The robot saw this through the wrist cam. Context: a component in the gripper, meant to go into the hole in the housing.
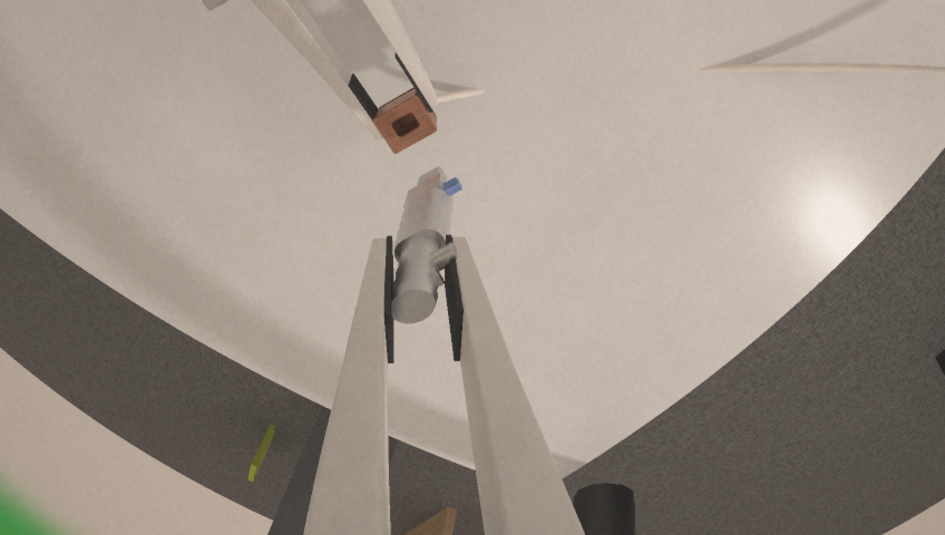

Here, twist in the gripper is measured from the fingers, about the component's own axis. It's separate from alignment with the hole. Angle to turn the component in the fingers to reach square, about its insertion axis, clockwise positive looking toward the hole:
+31°
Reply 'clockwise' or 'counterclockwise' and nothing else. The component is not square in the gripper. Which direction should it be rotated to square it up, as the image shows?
clockwise
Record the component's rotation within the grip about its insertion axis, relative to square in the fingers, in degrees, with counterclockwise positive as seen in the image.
+31°
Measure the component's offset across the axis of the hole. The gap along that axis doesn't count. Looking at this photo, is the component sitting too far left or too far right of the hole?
It's sitting too far right.
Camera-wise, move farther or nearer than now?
Nearer
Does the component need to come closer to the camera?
Yes.
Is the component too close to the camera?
No.
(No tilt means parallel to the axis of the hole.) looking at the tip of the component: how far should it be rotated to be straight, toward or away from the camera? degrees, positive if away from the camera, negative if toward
-4°
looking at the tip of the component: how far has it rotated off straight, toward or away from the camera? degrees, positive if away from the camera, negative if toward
+4°
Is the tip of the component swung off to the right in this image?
Yes.
